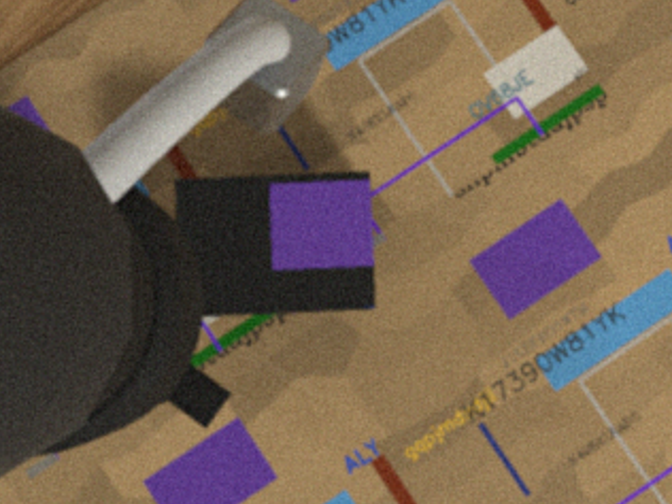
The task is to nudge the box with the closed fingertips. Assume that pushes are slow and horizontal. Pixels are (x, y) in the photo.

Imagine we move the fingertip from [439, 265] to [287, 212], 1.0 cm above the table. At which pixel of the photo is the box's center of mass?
[277, 247]

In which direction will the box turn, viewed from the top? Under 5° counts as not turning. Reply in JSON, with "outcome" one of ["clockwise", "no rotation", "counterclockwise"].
{"outcome": "counterclockwise"}
